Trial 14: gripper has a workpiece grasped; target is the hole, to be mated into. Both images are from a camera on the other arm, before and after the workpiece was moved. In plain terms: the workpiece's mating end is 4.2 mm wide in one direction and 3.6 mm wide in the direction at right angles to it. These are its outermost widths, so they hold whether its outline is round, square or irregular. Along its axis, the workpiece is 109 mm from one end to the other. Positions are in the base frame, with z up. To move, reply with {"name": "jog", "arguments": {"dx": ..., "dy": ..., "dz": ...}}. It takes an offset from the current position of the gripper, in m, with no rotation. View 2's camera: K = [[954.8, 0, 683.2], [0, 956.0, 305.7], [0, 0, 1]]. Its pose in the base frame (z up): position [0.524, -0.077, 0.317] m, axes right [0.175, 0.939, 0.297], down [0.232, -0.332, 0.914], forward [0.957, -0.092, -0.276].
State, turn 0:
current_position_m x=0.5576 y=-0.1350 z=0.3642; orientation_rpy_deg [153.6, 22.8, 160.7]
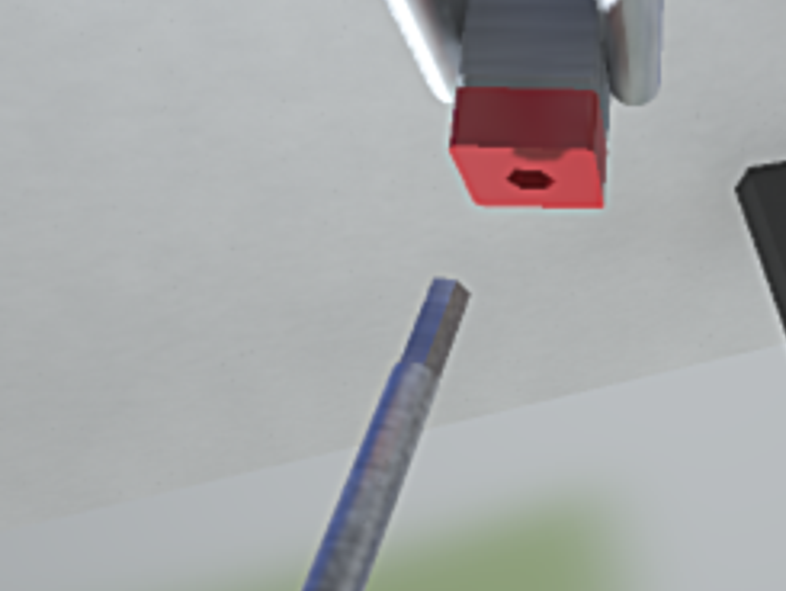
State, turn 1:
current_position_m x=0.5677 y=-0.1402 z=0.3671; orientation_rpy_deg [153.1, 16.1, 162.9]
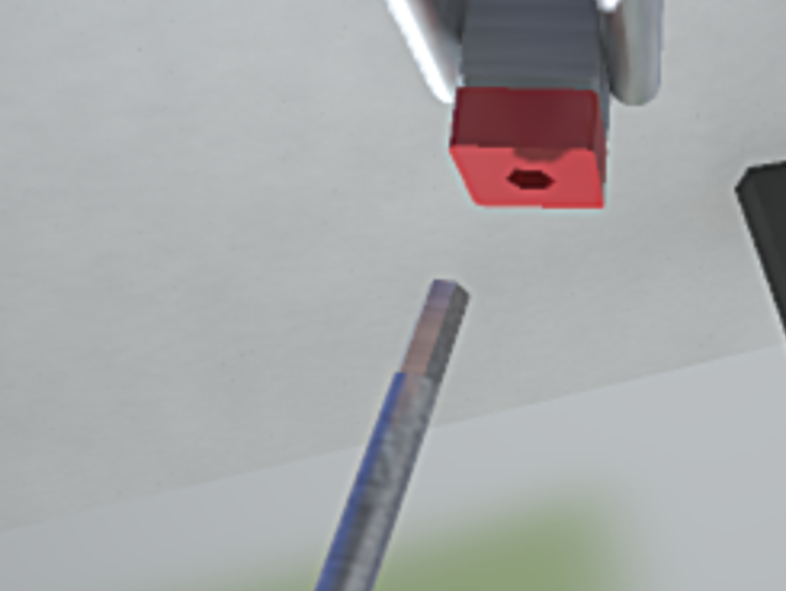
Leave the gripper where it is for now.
{"name": "jog", "arguments": {"dx": 0.0000, "dy": 0.0000, "dz": 0.0000}}

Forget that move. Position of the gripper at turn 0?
x=0.5576 y=-0.1350 z=0.3642
